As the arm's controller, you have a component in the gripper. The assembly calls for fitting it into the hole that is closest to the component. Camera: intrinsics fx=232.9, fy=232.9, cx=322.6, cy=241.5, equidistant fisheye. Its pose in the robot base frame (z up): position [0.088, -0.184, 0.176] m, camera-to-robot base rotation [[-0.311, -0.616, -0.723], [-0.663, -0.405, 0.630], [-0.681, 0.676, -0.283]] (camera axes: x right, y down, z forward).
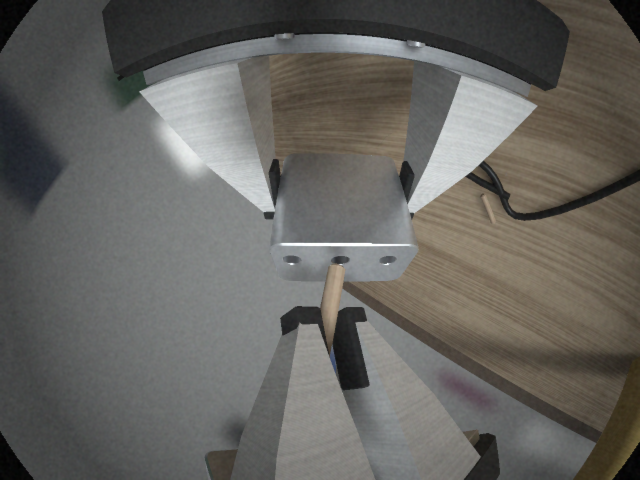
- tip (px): (337, 266)
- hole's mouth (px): (340, 260)
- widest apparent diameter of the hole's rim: 18 px
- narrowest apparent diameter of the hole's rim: 8 px
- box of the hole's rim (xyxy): [331, 256, 349, 264]
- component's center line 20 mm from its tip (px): (325, 327)
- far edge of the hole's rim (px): (340, 264)
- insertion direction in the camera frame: [0.00, -0.85, 0.53]
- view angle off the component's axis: 68°
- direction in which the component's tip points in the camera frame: [0.19, -0.87, 0.46]
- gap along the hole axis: 2.8 mm
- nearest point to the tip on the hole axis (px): (340, 268)
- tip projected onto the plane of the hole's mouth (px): (337, 258)
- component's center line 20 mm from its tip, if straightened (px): (338, 327)
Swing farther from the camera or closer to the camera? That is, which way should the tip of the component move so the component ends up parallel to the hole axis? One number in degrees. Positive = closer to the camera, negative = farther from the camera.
-3
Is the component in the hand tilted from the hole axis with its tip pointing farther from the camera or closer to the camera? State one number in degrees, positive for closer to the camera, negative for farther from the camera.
3
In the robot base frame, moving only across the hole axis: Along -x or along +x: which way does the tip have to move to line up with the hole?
-x
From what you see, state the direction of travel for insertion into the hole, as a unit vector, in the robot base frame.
[0.14, 0.68, -0.72]
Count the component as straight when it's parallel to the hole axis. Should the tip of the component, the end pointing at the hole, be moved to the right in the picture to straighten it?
No
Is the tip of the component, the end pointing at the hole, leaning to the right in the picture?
Yes
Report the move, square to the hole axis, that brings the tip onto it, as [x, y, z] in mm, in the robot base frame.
[-1.9, -0.3, -0.7]
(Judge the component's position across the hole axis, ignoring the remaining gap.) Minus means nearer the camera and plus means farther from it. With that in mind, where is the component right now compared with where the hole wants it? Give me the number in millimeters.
-1.7 mm
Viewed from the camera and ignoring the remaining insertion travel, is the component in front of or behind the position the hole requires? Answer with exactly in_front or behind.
in_front
